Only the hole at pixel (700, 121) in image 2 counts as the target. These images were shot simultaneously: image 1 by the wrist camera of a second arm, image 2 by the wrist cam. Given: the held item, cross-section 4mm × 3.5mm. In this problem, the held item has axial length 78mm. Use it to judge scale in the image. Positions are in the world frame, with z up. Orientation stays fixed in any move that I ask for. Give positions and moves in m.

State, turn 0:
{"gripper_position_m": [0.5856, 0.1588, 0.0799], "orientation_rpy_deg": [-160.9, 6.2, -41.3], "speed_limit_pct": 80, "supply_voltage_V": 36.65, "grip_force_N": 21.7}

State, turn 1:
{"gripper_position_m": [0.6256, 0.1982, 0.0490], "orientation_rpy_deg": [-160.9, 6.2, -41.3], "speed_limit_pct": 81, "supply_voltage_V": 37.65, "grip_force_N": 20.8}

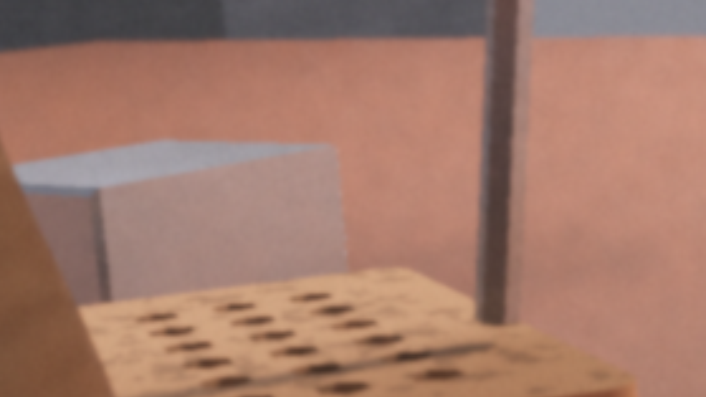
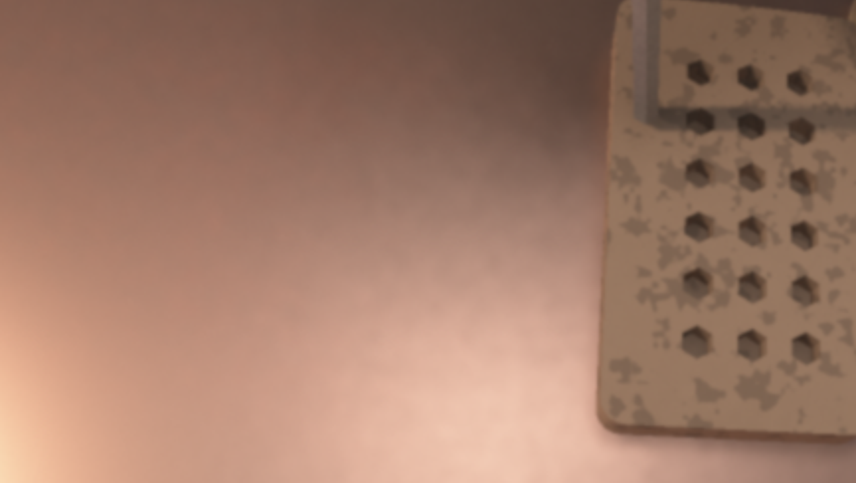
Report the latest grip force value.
20.8 N
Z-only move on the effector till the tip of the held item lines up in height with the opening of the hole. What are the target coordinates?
[0.6256, 0.1982, 0.0472]
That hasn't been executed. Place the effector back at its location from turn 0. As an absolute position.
[0.5856, 0.1588, 0.0799]
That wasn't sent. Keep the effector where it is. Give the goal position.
[0.6256, 0.1982, 0.0490]
